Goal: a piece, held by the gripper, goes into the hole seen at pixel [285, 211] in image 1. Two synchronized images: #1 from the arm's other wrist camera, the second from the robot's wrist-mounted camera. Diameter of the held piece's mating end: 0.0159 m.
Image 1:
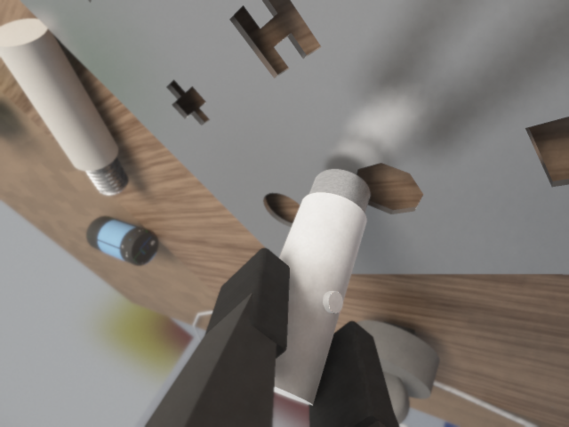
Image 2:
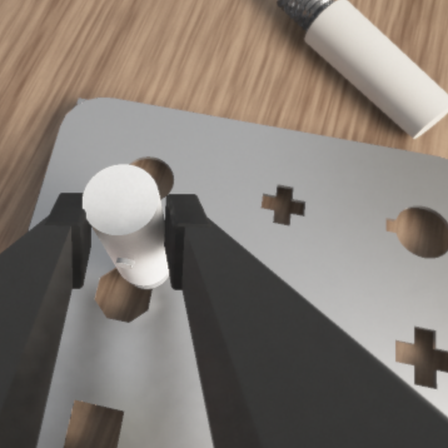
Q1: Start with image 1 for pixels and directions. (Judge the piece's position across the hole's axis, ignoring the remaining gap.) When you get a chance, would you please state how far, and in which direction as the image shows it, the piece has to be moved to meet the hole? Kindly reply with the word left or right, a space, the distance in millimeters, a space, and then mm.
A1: left 11.3 mm
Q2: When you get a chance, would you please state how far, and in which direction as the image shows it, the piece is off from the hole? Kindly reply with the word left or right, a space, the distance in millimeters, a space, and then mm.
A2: right 11.3 mm
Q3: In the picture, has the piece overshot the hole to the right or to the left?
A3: It has overshot to the right.
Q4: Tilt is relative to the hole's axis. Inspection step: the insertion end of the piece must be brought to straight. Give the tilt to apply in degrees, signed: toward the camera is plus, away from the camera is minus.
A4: -3°
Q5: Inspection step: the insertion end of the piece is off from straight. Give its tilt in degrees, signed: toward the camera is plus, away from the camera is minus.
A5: 3°
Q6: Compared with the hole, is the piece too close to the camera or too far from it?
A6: Too close
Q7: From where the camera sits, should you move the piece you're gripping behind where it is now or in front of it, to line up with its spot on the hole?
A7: Behind
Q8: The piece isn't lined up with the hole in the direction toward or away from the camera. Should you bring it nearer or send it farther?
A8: Farther
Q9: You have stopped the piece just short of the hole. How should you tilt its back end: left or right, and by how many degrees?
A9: Left, 9°
